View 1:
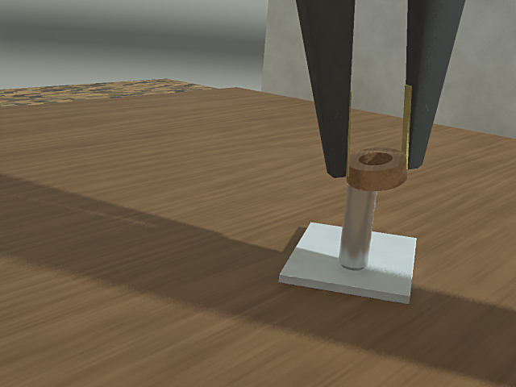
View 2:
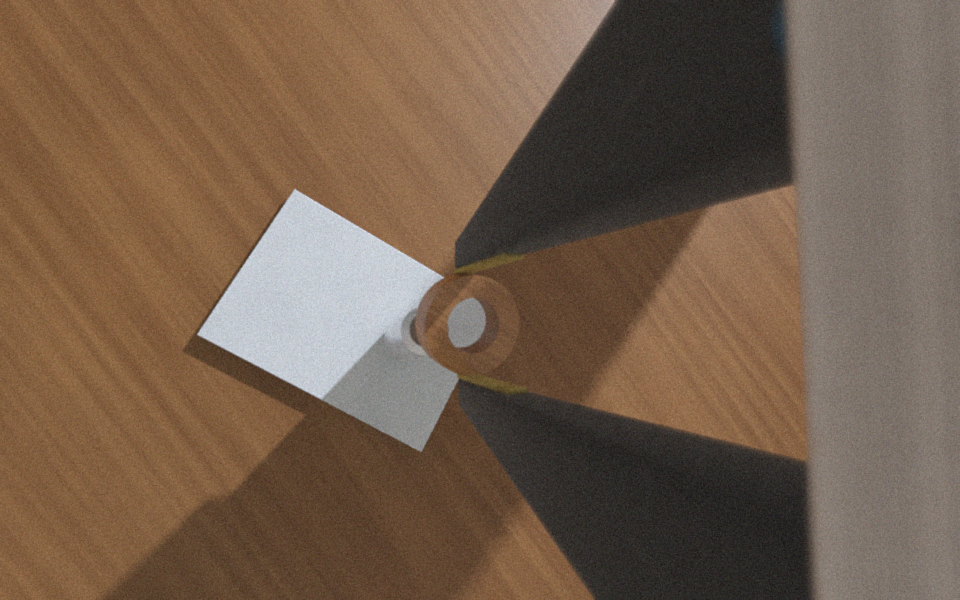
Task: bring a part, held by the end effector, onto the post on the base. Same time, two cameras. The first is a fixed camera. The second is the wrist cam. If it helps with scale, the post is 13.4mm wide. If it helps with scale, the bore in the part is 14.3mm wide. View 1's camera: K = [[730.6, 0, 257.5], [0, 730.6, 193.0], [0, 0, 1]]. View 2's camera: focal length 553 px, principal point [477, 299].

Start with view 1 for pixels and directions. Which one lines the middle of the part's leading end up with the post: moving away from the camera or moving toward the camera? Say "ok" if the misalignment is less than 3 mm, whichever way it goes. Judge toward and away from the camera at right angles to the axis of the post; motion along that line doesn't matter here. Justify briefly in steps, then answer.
View 1: leading end at [376, 178], post at [363, 180]
View 2: leading end at [461, 321], post at [426, 329]
Let g be the gap along the axis, d the offset away from view 1's camera, and s the offset to the right in view 1
s ≈ 5.7 mm
In view 1 it looks 1.4 mm out along the axis: 0.97 g + 0.24 d = 1.4
In view 2 it looks 2.0 mm across the axis (down is positive): -0.78 d - 0.62 s = 2.0
Solving: g = 3.2 mm, d = -7.1 mm
So: away

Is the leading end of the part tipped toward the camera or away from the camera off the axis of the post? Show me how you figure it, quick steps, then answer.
If it were straight, the part would be seen about 76° from end-on
It's seen about 66° from end-on
Its tail end leans 76 - 66 = 10° toward the camera, so its leading end points away from the camera
So: away

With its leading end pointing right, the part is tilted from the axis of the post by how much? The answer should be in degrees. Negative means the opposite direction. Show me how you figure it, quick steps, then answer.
Leading end at [376, 178]
10 mm back along its center line: [375, 157]
If it were straight, that would be at [379, 156]
The difference has a component of 4.0 px left
At about 2.39 px/mm, that's 4.0 / 2.39 = 1.7 mm
Its tail end leans asin(1.7 / 10) = 10° that way, so its leading end points right
So: 10

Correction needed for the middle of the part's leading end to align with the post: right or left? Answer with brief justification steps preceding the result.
Leading end at [376, 178], post at [363, 180]
Gap along the axis ≈ 3.2 mm
Pushed straight on, it lands at [375, 186]
Its miss has a component of 13.4 px right
Scale that way ≈ 2.32 px/mm
Offset = 13.4 / 2.32 = 5.8 mm
So: left

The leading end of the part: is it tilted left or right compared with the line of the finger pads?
right
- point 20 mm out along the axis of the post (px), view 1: [368, 136]
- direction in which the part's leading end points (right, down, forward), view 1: [0.12, 0.90, 0.41]
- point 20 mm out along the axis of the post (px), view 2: [443, 321]
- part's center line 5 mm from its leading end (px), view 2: [467, 323]
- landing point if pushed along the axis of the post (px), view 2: [458, 322]

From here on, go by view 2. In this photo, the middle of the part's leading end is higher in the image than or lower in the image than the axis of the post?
higher

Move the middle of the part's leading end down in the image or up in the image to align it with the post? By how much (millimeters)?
2.3 mm down

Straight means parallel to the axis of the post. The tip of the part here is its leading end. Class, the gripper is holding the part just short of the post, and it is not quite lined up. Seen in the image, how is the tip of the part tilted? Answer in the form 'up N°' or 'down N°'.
up 13°

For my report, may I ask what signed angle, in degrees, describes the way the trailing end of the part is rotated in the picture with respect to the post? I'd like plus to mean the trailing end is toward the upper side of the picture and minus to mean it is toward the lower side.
-13°
